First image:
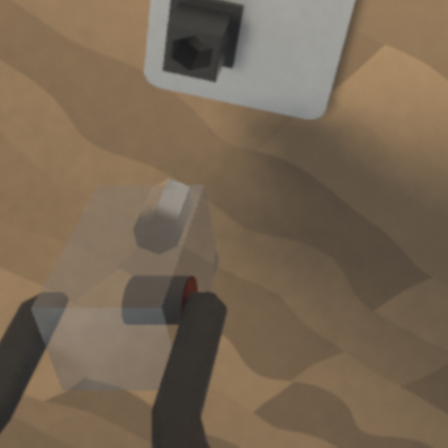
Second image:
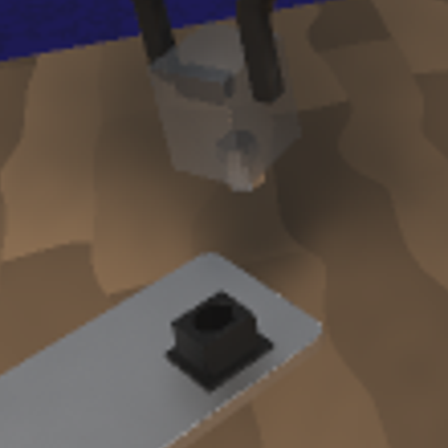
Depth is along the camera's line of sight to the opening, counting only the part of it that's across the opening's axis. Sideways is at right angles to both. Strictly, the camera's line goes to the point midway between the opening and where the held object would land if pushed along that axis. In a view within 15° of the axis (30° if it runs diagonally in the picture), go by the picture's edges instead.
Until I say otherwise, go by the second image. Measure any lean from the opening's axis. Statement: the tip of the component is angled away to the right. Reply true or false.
true
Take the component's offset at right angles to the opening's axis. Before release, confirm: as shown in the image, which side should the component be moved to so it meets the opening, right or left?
Left
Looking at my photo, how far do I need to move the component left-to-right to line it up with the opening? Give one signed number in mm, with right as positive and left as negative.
-11.6 mm
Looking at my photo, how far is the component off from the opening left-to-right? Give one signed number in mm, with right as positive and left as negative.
+11.6 mm
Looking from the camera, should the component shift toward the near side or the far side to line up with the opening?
Near side
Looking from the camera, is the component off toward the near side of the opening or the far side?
Far side
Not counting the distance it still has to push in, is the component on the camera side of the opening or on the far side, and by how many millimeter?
On the far side, 12.1 mm.
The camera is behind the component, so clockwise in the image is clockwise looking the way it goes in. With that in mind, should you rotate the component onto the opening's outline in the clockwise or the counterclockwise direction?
Rotate it in the clockwise direction.
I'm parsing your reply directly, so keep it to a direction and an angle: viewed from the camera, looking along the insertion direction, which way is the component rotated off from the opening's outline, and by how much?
counterclockwise 15.1°
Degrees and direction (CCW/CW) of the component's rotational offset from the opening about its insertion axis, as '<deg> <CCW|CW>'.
15.1 CCW
